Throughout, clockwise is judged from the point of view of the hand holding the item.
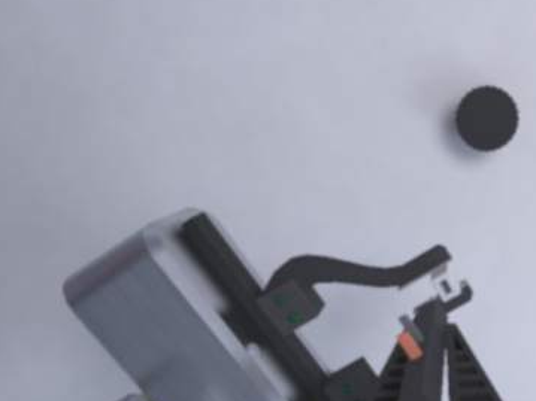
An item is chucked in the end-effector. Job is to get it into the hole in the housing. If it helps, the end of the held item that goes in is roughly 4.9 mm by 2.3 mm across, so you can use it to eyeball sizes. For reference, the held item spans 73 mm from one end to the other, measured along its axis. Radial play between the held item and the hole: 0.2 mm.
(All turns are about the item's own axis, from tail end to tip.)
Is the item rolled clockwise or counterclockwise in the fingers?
Counterclockwise
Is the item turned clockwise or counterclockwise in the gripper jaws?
Counterclockwise
